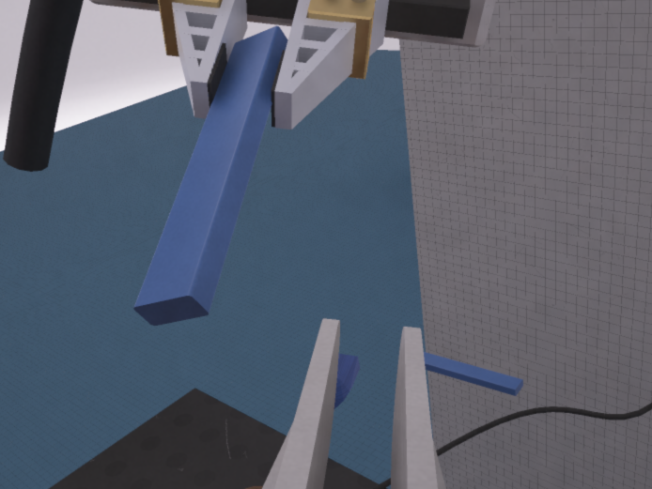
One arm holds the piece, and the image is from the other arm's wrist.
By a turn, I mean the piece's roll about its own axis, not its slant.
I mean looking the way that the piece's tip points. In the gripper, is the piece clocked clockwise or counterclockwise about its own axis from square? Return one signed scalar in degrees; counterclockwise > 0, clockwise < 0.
-31

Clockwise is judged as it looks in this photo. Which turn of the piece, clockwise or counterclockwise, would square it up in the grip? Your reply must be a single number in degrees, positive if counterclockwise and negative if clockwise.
-31

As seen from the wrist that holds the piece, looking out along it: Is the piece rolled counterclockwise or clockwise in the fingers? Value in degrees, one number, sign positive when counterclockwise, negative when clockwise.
-31
